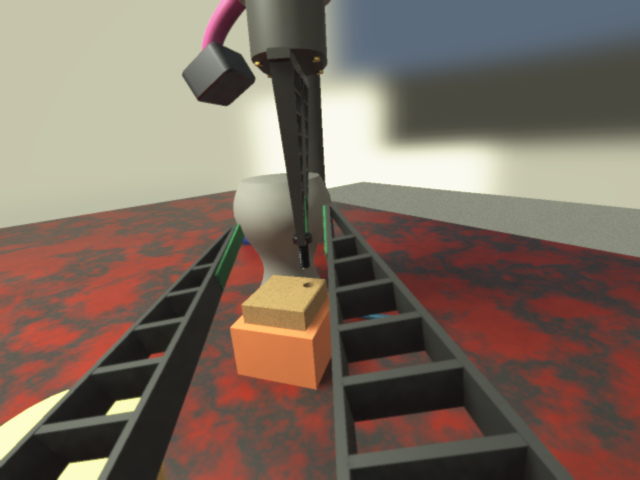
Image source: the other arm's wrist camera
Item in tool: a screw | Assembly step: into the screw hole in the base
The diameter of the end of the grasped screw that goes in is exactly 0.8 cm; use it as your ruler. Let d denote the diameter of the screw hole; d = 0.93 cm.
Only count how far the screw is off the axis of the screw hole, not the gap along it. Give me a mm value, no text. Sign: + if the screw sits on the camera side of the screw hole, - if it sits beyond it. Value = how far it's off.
-4

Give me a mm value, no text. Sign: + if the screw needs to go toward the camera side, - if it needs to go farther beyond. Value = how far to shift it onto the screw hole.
4

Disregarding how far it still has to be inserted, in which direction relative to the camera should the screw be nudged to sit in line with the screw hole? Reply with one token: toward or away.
toward

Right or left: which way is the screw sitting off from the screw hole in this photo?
left

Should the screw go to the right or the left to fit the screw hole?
It should go to the right.
